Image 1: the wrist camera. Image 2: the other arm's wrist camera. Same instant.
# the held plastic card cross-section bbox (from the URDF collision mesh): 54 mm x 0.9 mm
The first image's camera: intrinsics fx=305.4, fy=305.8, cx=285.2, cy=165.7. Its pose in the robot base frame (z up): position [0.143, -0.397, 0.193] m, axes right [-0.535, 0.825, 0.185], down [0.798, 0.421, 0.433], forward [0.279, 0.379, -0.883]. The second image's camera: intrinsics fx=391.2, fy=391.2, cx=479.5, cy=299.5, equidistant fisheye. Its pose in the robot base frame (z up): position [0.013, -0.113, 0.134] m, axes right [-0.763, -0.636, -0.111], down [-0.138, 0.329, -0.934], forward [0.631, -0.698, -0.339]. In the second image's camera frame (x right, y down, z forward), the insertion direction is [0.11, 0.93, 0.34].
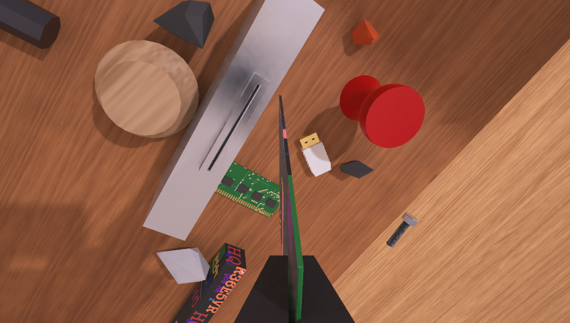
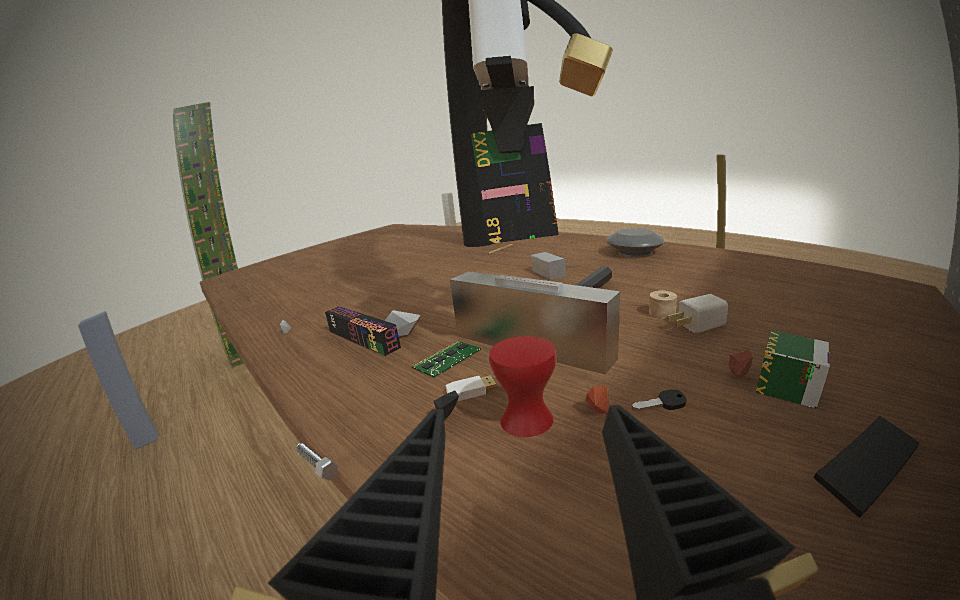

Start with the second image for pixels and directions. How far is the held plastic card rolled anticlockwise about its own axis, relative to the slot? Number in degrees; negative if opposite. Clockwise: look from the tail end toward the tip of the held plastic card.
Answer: 33
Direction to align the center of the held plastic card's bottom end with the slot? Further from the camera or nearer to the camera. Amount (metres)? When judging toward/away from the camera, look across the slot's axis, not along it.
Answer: 0.0190 m further
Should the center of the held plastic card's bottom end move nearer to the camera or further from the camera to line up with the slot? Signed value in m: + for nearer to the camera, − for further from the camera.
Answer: -0.0190
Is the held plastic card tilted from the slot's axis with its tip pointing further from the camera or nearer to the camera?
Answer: nearer
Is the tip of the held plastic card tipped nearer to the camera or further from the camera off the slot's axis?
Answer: nearer
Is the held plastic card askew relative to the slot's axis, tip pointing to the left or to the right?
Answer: right
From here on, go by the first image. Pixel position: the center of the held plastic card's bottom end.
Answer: [280, 156]
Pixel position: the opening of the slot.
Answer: [232, 129]
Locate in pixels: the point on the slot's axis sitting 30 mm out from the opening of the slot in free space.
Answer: [234, 151]
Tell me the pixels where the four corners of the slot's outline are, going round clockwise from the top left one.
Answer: [256, 86], [258, 87], [210, 169], [208, 168]
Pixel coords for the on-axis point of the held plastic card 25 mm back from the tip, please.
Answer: [282, 188]
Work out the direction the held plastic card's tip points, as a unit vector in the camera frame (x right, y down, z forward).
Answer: [-0.05, -0.49, 0.87]
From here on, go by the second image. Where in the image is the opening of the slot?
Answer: [527, 280]
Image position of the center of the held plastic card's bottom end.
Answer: [523, 239]
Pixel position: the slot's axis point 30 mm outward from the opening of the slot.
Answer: [524, 244]
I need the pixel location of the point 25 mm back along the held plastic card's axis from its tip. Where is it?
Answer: [518, 206]
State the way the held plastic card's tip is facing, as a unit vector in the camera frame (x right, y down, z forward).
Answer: [0.15, 0.97, 0.20]
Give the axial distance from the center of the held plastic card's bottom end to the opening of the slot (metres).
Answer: 0.0383
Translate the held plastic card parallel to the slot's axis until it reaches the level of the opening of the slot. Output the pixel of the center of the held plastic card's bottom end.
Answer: [527, 287]
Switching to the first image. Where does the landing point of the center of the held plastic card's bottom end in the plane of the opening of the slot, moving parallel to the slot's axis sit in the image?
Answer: [268, 128]
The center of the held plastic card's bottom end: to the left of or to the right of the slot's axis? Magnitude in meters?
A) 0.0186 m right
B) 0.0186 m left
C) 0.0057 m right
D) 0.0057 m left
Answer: A
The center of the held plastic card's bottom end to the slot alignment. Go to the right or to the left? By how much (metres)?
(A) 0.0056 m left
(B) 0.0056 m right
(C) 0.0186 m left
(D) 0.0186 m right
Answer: C
